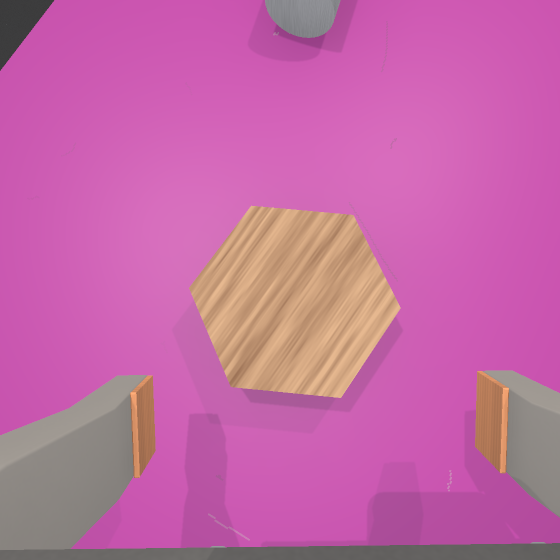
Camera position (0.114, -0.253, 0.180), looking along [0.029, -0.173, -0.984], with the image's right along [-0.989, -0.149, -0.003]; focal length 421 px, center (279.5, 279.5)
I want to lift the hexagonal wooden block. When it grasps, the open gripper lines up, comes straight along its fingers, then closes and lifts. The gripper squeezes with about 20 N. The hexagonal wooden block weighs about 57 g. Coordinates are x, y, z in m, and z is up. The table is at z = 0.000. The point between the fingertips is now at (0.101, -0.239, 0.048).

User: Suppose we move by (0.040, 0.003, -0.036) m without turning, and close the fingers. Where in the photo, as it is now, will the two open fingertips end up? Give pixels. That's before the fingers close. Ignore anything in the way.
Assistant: (79, 392) and (328, 389)

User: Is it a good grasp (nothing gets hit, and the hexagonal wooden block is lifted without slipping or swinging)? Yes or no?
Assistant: No

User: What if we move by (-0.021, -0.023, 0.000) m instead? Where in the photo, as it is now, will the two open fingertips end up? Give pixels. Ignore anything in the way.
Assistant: (237, 346) and (549, 342)

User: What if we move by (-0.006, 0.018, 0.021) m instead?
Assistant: (139, 504) and (535, 499)

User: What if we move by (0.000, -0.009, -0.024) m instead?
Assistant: (179, 377) and (447, 374)
